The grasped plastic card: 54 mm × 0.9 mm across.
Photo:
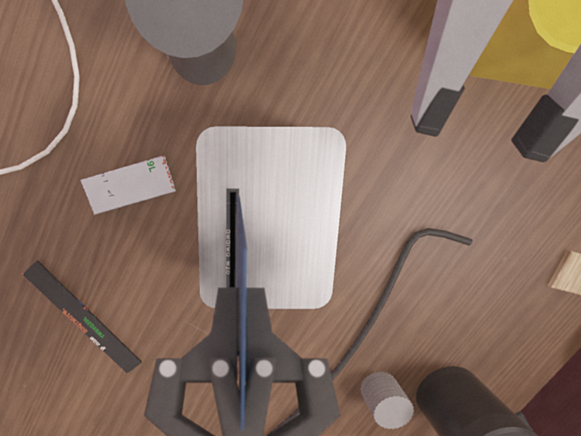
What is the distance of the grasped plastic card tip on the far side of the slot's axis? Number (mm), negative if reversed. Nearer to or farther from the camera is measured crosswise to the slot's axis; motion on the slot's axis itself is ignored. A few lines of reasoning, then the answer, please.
Tip at [238, 254], slot at [232, 246]
Gap along the axis ≈ 20.5 mm
Pushed straight in, it lands at [237, 243]
Its miss has a component of 3.6 px closer to the camera
Scale that way ≈ 1.87 px/mm
Offset = 3.6 / 1.87 = 1.9 mm
Answer: -1.9
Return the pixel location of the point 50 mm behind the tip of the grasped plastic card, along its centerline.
[240, 296]
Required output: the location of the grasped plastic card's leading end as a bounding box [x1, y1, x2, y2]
[236, 199, 239, 304]
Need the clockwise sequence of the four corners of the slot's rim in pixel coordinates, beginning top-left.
[229, 192], [235, 192], [234, 296], [229, 296]
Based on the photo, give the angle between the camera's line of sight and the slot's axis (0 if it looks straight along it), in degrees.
15°
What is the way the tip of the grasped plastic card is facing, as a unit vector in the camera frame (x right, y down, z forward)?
[0.00, -0.32, 0.95]
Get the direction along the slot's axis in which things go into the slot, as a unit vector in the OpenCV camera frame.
[-0.01, -0.32, 0.95]
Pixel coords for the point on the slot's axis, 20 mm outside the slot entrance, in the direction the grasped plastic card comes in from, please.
[232, 258]
